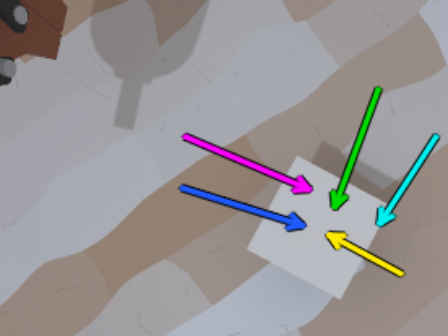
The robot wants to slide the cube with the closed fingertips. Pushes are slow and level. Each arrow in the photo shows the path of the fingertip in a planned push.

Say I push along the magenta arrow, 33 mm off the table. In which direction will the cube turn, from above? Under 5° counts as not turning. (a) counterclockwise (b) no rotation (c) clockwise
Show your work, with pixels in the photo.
The push goes from (185, 136) to (309, 189).
In the photo, it goes mostly right.
The center of mass is at (322, 231). Projected to the push's height, it's at (319, 228).
The push's line passes above the center of mass.
Pushing right, above the center of mass, turns it clockwise.
Answer: c
